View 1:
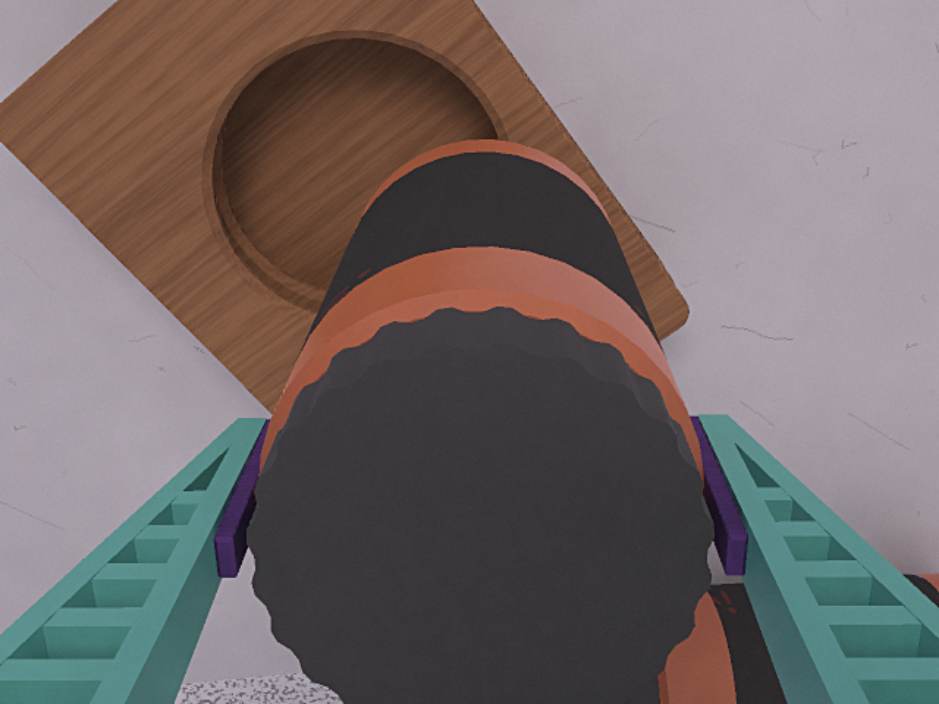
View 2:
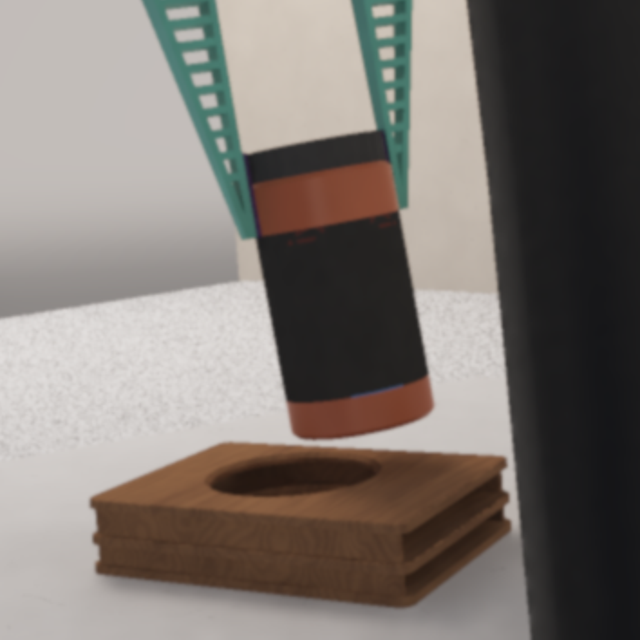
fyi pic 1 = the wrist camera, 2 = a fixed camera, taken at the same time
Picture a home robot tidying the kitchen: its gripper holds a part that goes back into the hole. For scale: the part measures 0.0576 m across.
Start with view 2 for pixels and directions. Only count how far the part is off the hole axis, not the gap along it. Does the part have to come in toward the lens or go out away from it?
out
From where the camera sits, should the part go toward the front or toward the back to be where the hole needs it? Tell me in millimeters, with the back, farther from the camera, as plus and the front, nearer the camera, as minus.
+1.5 mm
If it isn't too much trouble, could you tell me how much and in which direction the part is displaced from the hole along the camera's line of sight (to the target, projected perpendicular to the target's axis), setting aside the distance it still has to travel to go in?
1.5 mm toward the camera
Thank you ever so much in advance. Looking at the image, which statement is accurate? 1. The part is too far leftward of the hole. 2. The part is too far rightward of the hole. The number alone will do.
2
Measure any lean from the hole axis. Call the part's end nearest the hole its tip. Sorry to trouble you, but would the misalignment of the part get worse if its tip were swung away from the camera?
No
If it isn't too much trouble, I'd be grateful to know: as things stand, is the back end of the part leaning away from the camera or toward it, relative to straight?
Away
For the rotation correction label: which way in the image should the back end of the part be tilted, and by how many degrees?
Right, 6°
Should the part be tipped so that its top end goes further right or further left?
right
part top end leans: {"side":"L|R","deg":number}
{"side":"L","deg":6}
